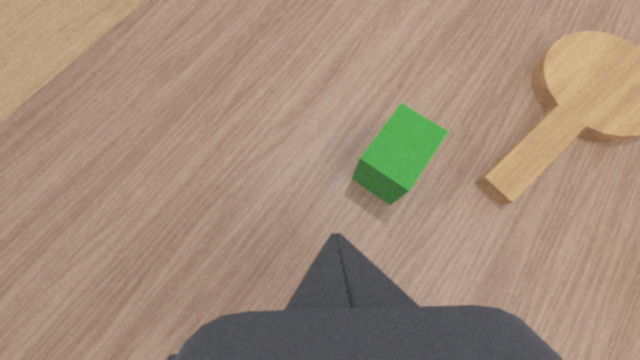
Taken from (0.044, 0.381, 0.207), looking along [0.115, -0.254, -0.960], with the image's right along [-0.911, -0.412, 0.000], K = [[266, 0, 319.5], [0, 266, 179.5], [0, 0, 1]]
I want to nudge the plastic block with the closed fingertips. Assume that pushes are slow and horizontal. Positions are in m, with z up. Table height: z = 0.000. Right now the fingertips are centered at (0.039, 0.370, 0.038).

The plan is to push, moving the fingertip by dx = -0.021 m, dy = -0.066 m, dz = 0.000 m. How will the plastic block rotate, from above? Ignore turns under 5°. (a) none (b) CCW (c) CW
b

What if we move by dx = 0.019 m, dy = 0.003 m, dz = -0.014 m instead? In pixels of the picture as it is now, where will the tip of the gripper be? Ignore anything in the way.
(307, 235)

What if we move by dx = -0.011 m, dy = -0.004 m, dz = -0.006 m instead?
(353, 244)
